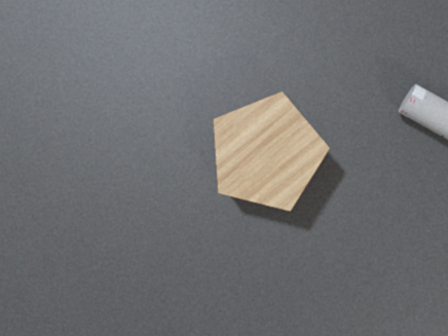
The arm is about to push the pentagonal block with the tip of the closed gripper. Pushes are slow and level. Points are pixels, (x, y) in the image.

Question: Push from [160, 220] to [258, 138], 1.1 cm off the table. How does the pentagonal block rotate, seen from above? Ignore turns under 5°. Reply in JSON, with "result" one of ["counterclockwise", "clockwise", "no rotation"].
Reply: {"result": "clockwise"}
